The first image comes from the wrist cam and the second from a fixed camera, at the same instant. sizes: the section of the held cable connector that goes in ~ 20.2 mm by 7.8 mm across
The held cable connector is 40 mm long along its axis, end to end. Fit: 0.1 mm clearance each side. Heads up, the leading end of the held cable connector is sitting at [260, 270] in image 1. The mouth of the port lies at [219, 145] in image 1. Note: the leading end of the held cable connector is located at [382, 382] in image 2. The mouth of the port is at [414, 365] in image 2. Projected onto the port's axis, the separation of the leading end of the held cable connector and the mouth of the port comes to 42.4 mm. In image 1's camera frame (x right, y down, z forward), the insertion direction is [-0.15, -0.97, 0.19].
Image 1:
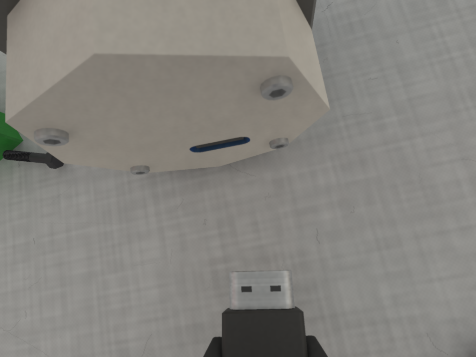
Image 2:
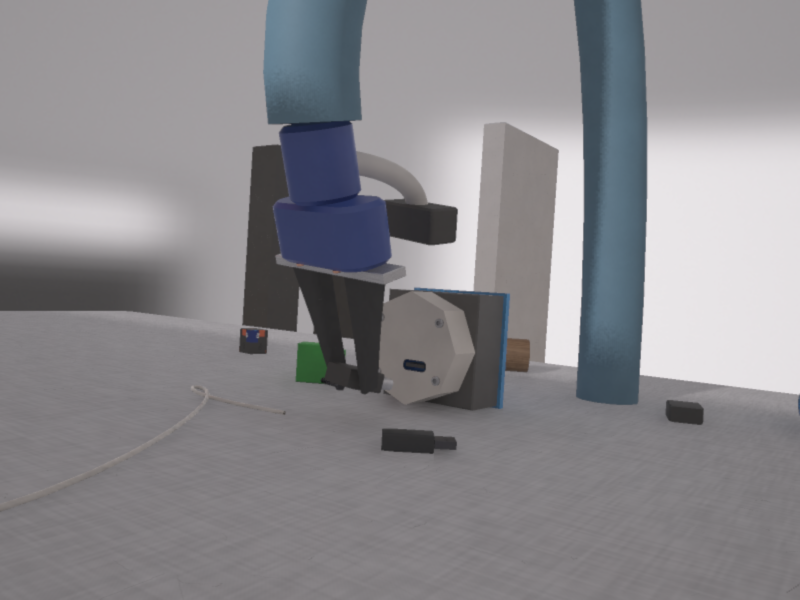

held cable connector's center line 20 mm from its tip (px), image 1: [263, 341]
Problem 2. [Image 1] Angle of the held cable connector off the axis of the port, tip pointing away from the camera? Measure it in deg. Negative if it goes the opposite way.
10
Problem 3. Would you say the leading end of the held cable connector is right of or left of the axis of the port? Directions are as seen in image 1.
right
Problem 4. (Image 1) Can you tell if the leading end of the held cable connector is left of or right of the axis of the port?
right
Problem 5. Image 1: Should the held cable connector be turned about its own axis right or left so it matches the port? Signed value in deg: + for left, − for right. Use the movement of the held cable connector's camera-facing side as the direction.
6
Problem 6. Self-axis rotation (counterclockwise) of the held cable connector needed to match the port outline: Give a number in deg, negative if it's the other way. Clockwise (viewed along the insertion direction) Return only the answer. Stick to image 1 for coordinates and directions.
6
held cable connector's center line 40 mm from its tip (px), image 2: [337, 374]
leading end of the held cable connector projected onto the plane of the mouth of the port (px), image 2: [420, 377]
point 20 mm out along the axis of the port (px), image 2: [397, 367]
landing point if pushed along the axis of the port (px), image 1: [240, 148]
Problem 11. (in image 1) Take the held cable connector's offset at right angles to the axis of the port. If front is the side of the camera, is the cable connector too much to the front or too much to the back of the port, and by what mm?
Too much to the back, 6.8 mm.
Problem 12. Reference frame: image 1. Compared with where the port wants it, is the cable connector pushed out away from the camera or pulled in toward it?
Pushed out
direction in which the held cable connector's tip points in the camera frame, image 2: [0.66, 0.21, 0.72]
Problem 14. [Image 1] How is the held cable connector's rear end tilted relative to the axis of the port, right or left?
left
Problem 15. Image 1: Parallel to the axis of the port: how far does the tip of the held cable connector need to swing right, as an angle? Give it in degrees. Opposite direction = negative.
-7
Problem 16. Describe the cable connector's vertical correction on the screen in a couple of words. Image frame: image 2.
Move it up
